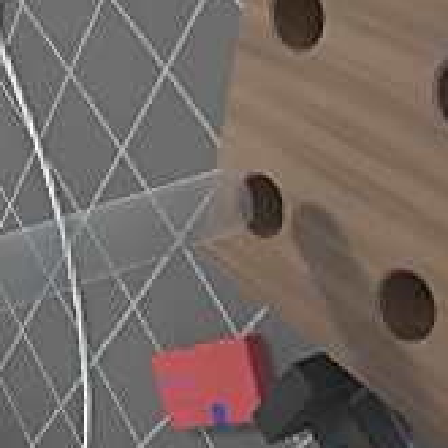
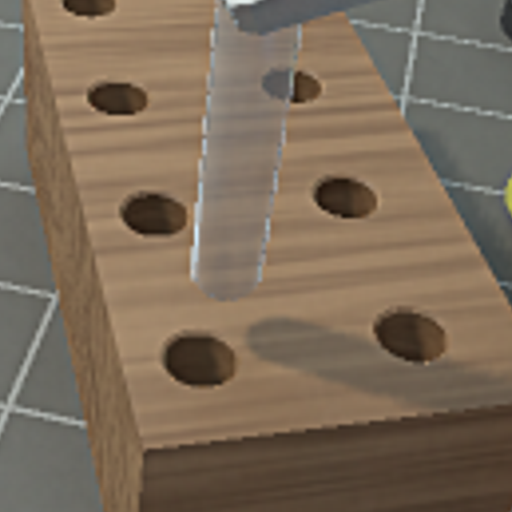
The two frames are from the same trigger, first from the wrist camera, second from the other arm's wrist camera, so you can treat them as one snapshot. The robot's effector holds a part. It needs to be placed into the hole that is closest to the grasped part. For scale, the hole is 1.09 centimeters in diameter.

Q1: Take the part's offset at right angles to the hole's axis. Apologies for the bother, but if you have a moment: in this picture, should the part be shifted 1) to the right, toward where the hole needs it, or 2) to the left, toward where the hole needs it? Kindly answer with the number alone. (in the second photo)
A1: 2

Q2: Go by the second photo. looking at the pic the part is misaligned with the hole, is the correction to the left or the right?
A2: to the left

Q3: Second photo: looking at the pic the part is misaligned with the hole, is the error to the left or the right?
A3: to the right

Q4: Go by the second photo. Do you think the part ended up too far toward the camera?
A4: No

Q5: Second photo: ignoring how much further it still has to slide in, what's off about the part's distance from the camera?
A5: it's too far

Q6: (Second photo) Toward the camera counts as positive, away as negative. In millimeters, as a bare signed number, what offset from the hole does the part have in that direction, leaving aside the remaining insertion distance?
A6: -6

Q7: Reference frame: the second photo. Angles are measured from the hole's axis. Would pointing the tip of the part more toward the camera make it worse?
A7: No

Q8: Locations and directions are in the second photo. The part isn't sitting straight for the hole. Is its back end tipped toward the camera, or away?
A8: Toward

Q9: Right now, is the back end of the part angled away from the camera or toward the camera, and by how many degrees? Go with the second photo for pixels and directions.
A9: Toward the camera, 8 degrees
